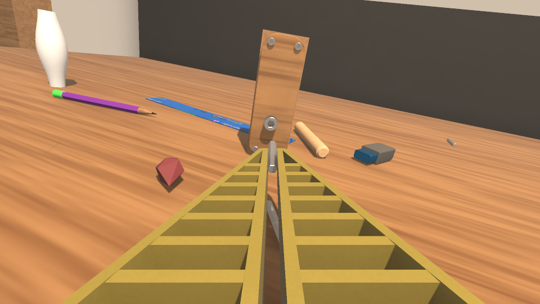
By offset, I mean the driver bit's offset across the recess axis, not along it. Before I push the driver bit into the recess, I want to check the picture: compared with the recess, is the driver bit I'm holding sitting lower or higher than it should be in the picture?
lower

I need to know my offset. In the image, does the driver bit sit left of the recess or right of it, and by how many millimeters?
Right of it, 1 mm
